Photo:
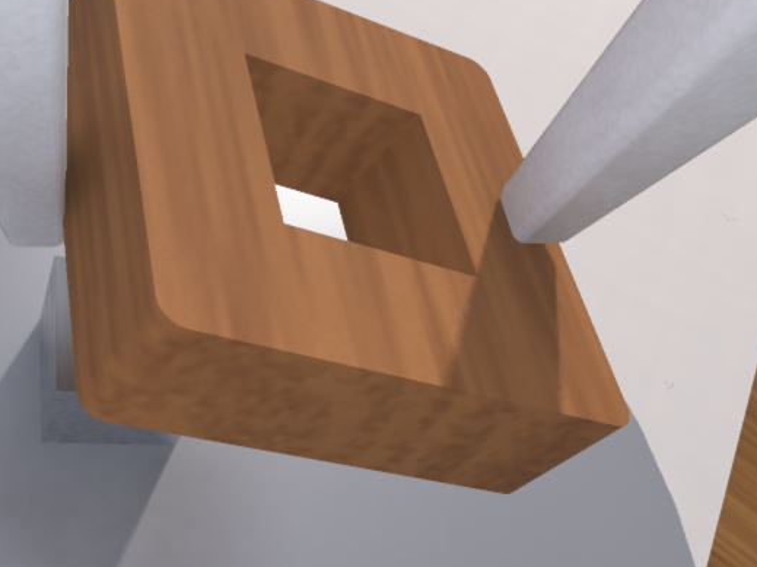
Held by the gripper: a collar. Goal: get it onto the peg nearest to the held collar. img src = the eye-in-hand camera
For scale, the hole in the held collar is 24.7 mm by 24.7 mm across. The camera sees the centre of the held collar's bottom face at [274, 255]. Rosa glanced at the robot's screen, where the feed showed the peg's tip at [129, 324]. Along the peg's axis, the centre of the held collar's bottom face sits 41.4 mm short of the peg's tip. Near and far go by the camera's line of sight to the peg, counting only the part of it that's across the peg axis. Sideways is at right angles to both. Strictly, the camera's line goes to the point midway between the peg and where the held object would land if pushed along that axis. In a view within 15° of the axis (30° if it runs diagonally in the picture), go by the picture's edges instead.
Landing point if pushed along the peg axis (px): [192, 389]
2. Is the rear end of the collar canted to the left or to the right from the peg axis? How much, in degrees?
Right, 11 degrees
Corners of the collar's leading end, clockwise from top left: [45, 29], [403, 147], [520, 498], [77, 418]
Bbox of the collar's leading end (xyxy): [45, 29, 520, 498]
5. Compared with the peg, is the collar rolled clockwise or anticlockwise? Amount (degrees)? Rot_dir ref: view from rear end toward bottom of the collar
0 degrees
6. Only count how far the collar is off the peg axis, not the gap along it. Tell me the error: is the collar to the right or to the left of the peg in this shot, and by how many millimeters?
To the right, 13 millimeters
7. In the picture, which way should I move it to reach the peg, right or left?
left
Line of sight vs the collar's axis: 54 degrees
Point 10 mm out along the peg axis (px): [141, 294]
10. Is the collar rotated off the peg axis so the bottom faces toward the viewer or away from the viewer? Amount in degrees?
Toward, 17 degrees
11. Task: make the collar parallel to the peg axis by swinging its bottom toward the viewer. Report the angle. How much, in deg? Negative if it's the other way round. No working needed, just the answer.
-17
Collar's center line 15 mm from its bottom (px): [352, 170]
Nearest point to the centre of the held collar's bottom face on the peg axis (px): [190, 173]
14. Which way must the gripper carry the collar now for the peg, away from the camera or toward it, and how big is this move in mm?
Away from the camera, 5 mm.
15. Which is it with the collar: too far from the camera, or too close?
Too close to the camera, 5 mm.
